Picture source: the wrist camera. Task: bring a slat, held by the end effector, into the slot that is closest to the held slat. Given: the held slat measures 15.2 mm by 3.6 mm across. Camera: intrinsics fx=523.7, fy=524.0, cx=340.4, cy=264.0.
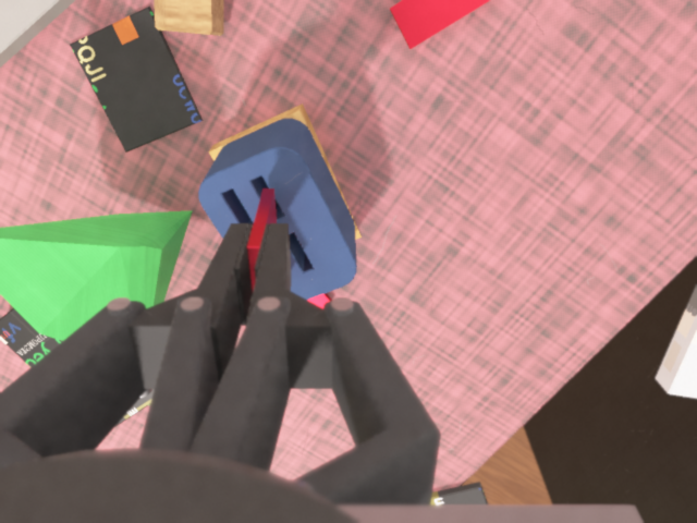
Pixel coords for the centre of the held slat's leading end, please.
(270, 209)
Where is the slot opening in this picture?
(267, 199)
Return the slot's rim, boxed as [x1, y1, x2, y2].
[250, 176, 284, 221]
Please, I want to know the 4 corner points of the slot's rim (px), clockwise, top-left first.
(250, 181), (261, 176), (284, 216), (273, 221)
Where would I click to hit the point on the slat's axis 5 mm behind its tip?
(268, 216)
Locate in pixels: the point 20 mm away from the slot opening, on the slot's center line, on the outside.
(259, 227)
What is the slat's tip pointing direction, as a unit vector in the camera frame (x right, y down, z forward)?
[-0.01, -0.54, 0.84]
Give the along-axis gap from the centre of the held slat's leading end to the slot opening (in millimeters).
3.1 mm
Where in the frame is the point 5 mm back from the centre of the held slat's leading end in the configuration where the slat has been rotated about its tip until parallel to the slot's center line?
(268, 216)
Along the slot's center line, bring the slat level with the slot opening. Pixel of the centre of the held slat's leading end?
(271, 205)
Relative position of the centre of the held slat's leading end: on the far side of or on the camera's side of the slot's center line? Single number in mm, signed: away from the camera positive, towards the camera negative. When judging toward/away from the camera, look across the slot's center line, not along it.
+1.9
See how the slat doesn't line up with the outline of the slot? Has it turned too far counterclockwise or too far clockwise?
clockwise
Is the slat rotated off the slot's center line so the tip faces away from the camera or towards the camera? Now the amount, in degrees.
towards, 1 degree
